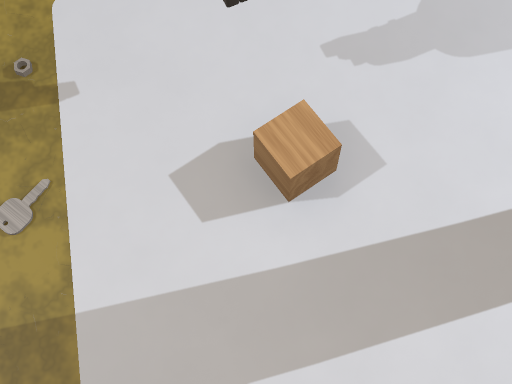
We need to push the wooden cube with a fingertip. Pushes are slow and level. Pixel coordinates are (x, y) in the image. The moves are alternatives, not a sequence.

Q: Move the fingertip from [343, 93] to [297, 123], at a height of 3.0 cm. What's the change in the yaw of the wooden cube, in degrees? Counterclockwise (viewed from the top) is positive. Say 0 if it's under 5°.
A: 35

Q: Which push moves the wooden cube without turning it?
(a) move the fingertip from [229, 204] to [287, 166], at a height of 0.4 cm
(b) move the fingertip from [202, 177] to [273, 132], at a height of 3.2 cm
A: (a)
